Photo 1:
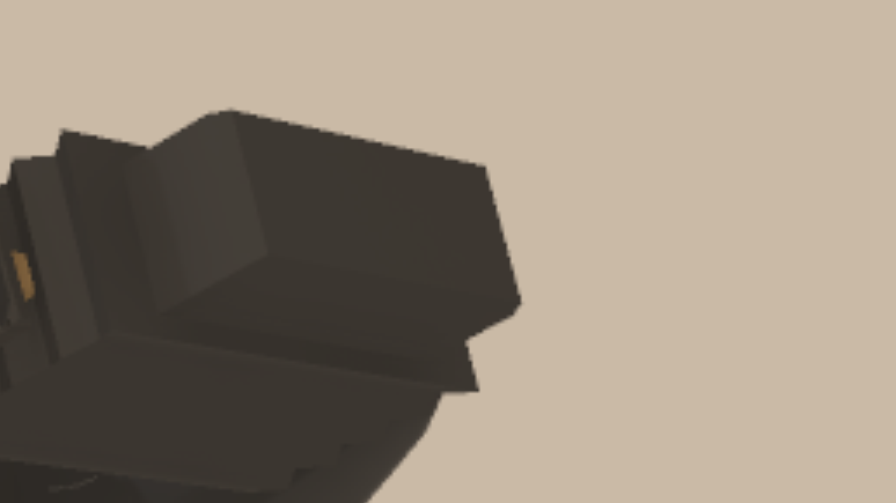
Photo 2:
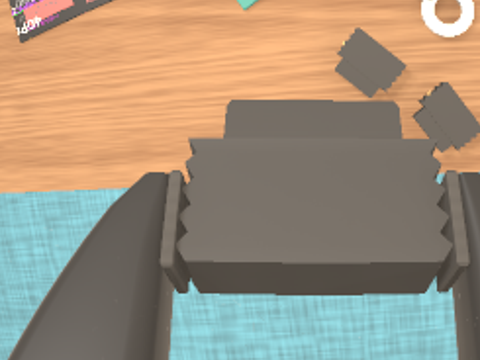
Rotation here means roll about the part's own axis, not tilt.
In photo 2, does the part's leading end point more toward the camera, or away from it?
Away
